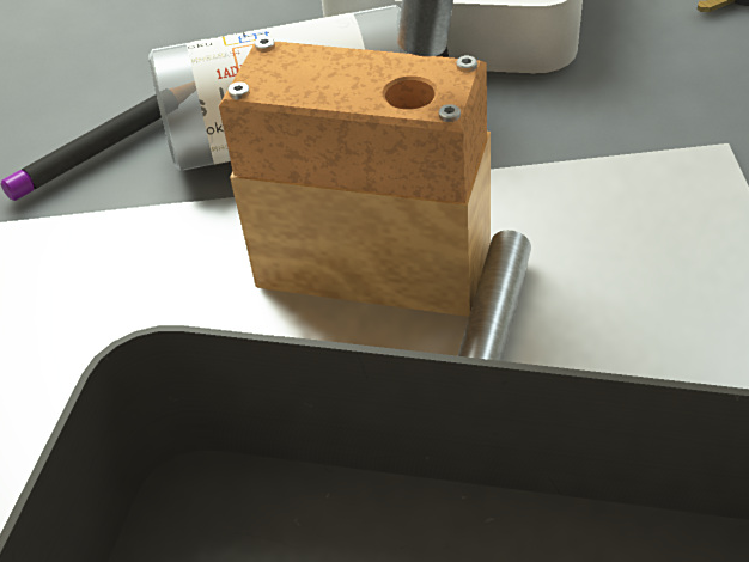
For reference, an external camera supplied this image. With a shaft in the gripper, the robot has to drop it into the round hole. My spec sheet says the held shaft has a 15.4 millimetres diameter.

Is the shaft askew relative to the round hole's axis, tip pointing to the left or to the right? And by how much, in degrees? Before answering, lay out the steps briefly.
Tip at (421, 43)
10 mm back along its center line: (425, 14)
If it were straight, that would be at (419, 14)
The difference has a component of 6.0 px to the right
At about 3.28 px/mm, that's 6.0 / 3.28 = 1.8 mm
Its upper end leans asin(1.8 / 10) = 10° that way, so its tip points to the left
Answer: Left, 10 degrees

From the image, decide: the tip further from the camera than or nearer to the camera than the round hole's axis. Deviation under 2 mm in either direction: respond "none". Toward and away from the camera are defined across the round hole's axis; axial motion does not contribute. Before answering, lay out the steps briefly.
Tip at (421, 43), round hole at (409, 92)
Gap along the axis ≈ 15.9 mm
Pushed straight in, it lands at (423, 85)
Its miss has a component of 5.9 px further from the camera
Scale that way ≈ 1.86 px/mm
Offset = 5.9 / 1.86 = 3.2 mm
Answer: Further

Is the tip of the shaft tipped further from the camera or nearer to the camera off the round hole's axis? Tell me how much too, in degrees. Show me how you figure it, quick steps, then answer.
Tip at (421, 43)
10 mm back along its center line: (425, 14)
If it were straight, that would be at (419, 14)
The difference has a component of 0.6 px further from the camera
At about 1.82 px/mm, that's 0.6 / 1.82 = 0.3 mm
Its upper end leans asin(0.3 / 10) = 2° that way, so its tip points nearer to the camera
Answer: Nearer, 2 degrees
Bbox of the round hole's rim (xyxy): [385, 77, 434, 107]
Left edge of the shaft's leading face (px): (396, 40)
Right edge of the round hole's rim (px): (434, 90)
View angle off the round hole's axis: 54 degrees
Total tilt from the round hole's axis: 11 degrees
